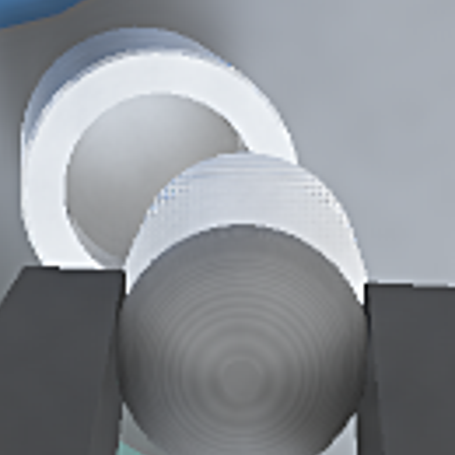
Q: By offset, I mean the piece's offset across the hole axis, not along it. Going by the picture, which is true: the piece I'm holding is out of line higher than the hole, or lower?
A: lower

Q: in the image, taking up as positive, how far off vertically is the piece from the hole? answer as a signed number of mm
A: -2 mm

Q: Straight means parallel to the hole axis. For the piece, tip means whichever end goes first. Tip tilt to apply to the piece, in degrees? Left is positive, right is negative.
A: +6°

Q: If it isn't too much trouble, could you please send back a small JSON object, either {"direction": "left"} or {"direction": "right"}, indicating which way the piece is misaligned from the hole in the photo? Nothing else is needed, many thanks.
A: {"direction": "right"}
